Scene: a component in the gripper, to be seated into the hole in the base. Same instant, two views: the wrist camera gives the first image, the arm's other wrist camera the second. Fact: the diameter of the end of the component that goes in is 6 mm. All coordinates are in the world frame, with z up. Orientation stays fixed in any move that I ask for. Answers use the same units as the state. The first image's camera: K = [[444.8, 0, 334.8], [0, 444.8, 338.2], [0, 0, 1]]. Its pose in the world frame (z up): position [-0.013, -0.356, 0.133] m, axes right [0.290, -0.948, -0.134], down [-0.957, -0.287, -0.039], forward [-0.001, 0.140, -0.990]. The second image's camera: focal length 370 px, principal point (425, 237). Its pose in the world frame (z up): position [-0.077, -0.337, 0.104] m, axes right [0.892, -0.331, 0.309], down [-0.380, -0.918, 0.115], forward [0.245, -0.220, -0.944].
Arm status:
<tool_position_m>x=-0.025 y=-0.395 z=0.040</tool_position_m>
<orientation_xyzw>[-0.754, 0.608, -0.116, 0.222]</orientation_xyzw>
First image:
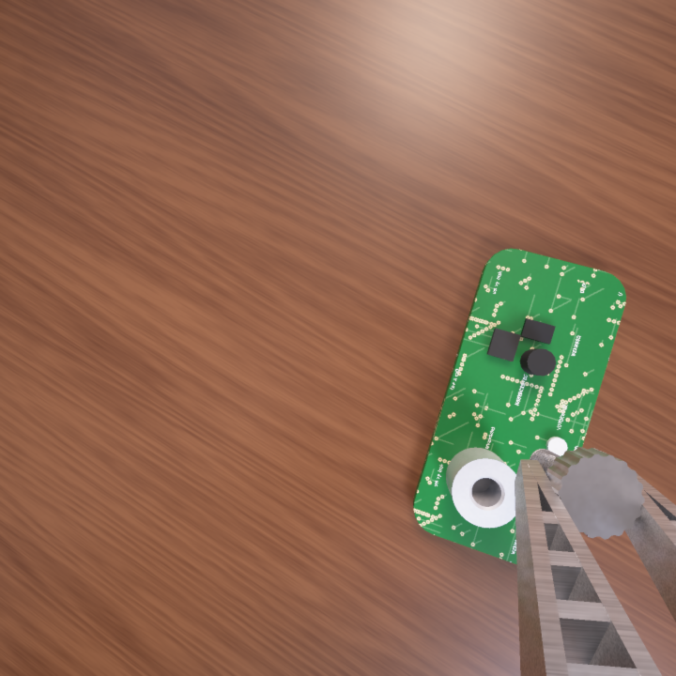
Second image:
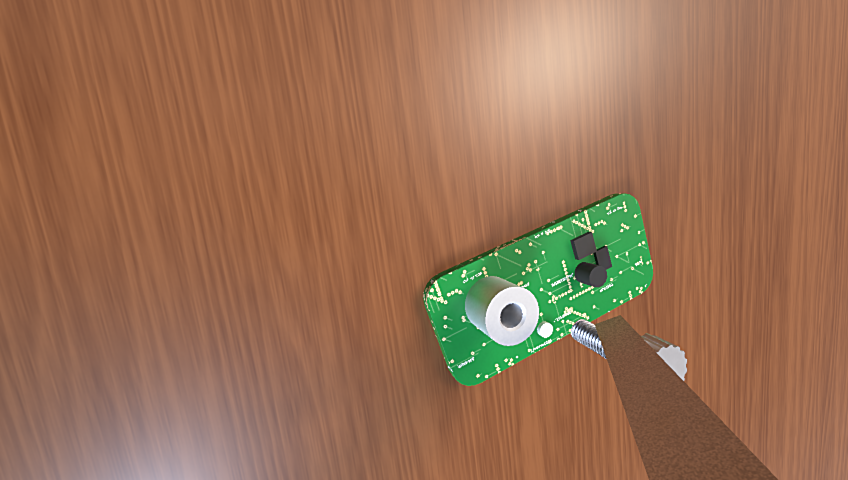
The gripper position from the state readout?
x=-0.025 y=-0.395 z=0.040
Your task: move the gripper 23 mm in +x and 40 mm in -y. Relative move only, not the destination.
x=0.023 y=-0.040 z=0.000
